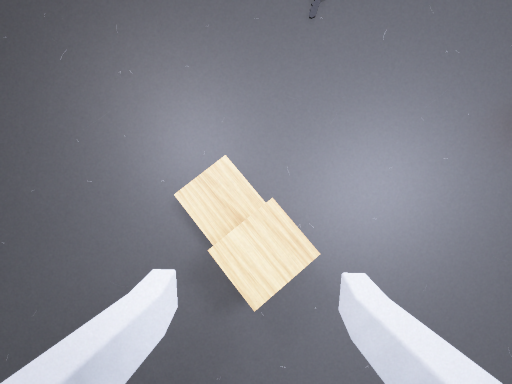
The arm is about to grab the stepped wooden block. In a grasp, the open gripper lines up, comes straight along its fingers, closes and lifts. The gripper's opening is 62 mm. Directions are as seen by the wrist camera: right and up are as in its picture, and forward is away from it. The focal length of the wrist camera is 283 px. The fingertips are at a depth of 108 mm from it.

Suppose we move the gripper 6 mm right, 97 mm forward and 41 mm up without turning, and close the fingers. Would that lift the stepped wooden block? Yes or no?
No
